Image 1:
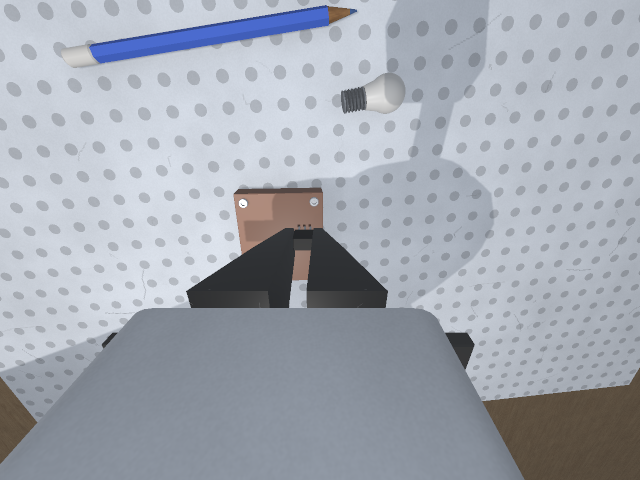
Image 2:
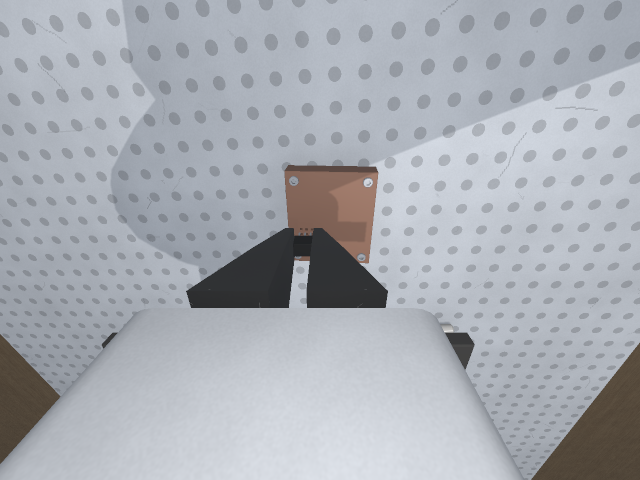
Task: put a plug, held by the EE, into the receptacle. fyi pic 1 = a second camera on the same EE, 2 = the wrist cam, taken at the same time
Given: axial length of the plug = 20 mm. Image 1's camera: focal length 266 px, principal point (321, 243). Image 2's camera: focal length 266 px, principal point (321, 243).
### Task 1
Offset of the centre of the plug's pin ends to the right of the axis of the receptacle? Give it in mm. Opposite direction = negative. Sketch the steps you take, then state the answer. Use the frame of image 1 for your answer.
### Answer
Tip at (305, 229), receptacle at (304, 228)
Gap along the axis ≈ 4.1 mm
Pushed straight in, it lands at (305, 227)
Its miss has a component of 0.7 px right
Scale that way ≈ 1.55 px/mm
Offset = 0.7 / 1.55 = 0.5 mm
Answer: 0.5
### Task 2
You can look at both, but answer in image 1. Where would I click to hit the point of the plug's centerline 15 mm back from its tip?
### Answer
(303, 240)
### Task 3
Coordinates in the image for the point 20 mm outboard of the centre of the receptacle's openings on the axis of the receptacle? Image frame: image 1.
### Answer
(304, 240)
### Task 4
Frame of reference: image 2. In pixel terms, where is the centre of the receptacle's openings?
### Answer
(306, 231)
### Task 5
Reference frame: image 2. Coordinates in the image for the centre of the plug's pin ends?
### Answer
(305, 235)
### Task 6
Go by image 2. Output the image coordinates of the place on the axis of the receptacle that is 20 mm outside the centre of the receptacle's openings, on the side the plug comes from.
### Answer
(302, 247)
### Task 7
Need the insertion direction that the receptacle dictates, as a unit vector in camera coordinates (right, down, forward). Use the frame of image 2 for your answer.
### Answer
[0.07, -0.51, 0.86]
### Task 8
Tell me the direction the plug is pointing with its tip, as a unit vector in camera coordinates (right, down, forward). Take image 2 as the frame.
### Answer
[0.00, -0.46, 0.89]
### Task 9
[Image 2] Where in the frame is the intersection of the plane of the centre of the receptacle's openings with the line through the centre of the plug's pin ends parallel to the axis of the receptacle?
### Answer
(306, 232)
